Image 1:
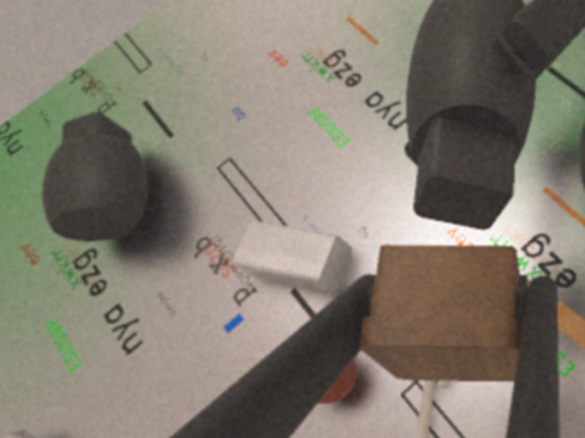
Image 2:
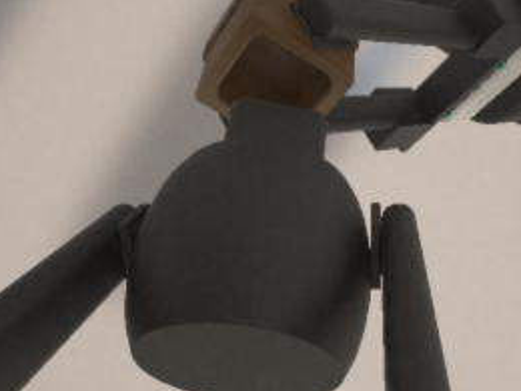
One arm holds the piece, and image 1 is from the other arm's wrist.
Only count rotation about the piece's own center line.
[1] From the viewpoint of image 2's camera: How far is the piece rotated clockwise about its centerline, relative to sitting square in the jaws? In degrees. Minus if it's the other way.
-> 14
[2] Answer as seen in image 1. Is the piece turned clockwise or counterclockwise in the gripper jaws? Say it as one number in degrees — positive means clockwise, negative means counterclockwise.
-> -14
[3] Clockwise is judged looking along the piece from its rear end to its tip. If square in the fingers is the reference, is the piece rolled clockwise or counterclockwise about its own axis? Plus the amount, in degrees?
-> clockwise, 14 degrees
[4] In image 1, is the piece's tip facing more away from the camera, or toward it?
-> toward
